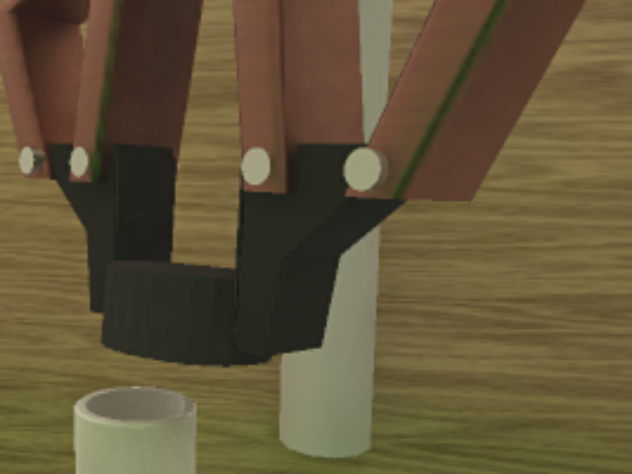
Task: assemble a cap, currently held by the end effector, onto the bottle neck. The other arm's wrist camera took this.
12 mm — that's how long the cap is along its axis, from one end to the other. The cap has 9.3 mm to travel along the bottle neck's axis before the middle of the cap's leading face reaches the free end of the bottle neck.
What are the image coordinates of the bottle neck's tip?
(135, 404)
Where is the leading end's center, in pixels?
(185, 348)
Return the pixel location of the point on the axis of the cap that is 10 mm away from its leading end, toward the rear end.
(191, 281)
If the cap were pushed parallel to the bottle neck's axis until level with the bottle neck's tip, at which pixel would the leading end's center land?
(185, 409)
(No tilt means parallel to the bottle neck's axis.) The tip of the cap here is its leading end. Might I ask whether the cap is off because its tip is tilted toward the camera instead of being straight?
Yes
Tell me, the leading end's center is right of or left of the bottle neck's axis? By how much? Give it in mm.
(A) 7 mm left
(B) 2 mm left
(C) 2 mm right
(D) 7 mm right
D
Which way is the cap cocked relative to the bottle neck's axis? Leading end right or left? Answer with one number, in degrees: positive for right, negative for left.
-5
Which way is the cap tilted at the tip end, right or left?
Left
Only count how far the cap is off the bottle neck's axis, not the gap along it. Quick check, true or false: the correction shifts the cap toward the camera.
False
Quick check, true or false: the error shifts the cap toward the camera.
True
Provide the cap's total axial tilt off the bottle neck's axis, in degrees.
7°
